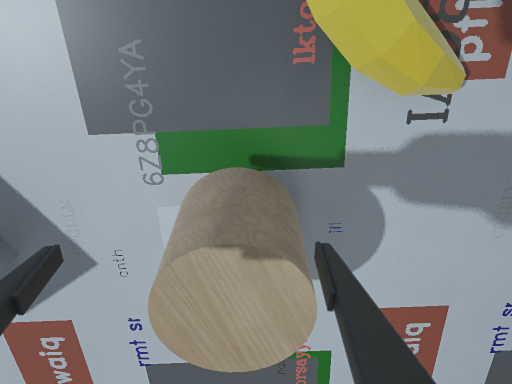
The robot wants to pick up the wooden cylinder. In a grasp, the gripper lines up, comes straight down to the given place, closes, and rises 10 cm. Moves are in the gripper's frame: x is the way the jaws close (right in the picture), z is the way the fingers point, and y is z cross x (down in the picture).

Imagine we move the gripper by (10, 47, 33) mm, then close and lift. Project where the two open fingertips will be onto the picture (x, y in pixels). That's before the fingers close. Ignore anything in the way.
(146, 298) and (319, 296)

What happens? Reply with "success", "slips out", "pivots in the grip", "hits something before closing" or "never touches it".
success
